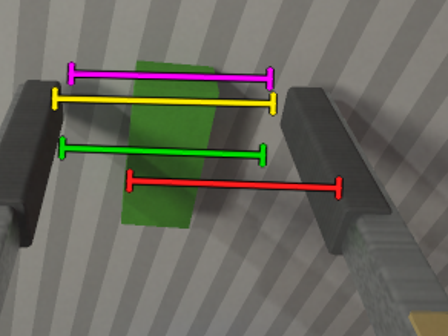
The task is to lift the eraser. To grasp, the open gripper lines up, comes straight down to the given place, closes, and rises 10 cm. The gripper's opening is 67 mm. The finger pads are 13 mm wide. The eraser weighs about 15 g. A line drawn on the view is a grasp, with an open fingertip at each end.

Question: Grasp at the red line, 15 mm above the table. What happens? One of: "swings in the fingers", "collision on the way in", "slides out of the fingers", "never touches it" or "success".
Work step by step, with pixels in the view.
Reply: Open fingertips: [129, 180] and [338, 188]
Way in: clear.
Between the pads: nothing. They close 2 mm short of it.
Answer: never touches it
